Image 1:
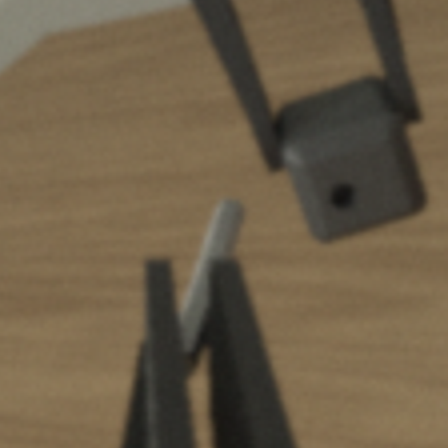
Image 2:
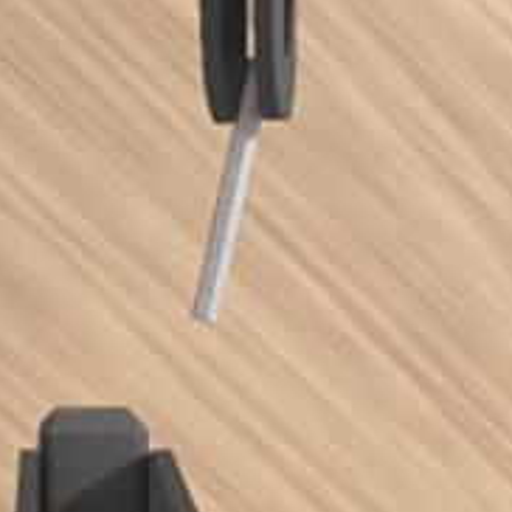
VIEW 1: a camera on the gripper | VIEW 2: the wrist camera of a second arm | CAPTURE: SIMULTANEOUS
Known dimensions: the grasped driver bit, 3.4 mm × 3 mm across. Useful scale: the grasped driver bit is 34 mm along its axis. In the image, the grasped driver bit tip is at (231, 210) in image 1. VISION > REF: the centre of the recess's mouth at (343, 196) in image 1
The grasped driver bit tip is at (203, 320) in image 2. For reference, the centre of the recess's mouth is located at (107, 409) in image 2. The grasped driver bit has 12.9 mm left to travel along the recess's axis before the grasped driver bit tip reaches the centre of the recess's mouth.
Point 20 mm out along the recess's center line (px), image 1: (365, 271)
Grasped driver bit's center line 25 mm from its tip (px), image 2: (245, 131)
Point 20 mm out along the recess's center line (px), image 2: (108, 267)
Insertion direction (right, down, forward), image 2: [0.00, 1.00, 0.10]
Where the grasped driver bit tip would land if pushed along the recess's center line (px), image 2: (201, 417)
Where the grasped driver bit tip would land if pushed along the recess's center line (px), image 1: (225, 165)
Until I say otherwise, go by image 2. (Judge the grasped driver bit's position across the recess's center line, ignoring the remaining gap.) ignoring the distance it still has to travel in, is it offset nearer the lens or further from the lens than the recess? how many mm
nearer the lens, 7.8 mm
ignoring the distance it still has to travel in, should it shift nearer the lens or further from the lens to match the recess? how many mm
further from the lens, 7.8 mm
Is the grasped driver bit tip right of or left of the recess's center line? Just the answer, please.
Right
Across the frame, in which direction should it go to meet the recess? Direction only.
left
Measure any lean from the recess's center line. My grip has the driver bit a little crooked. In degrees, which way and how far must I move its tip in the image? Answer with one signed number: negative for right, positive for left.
-11°
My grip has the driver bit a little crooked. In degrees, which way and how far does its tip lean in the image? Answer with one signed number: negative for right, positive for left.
11°
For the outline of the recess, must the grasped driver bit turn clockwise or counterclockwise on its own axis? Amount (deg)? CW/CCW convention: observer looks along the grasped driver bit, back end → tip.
Unclear from this view: somewhere between 15 degrees counterclockwise and 51 degrees counterclockwise. I'd look again from closer, or from another side.
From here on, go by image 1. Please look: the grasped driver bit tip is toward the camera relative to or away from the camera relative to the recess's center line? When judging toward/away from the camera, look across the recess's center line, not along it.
Toward
